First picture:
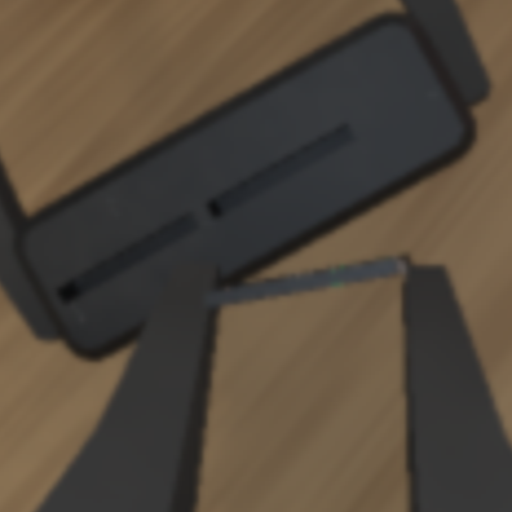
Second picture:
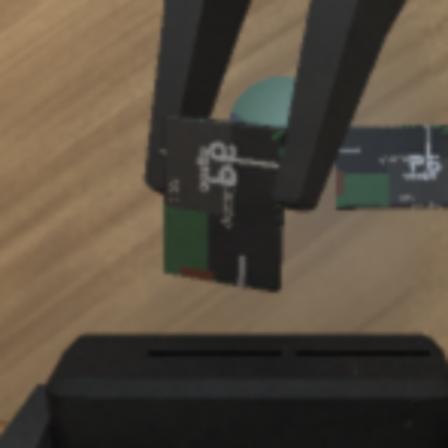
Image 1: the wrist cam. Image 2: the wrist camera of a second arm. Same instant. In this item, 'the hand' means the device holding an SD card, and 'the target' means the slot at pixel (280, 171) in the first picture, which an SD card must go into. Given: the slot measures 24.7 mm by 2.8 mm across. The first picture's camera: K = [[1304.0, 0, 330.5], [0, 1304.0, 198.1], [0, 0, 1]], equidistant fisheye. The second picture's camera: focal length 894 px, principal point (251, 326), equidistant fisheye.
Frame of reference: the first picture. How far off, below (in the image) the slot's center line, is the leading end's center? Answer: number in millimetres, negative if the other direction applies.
+14.8

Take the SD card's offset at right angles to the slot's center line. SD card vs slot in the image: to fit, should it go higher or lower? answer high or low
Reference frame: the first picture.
high

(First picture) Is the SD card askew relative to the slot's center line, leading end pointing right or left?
right

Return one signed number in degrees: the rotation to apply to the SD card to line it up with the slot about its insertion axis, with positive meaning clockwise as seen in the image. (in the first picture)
-19

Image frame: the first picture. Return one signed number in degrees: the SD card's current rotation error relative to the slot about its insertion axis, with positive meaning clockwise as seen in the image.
19

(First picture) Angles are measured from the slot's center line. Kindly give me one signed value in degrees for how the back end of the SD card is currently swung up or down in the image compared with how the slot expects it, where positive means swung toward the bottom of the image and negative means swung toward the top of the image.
-3°

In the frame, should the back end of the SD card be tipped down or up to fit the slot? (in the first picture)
down

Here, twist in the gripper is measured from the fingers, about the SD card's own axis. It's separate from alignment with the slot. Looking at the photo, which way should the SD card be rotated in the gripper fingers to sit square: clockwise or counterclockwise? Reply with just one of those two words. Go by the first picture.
clockwise

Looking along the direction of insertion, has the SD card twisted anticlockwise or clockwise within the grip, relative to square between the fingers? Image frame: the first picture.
anticlockwise

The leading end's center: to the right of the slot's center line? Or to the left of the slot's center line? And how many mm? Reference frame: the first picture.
right, 7.8 mm

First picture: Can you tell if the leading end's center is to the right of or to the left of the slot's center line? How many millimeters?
right, 7.8 mm
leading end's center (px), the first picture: (330, 274)
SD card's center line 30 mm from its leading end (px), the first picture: (301, 283)
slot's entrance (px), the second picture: (214, 353)
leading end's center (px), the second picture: (221, 281)
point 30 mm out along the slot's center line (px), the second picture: (209, 190)
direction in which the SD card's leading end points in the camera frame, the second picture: [-0.02, 0.89, 0.45]
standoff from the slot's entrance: 8.0 mm
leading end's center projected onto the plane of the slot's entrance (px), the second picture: (222, 319)
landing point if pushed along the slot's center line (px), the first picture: (332, 269)
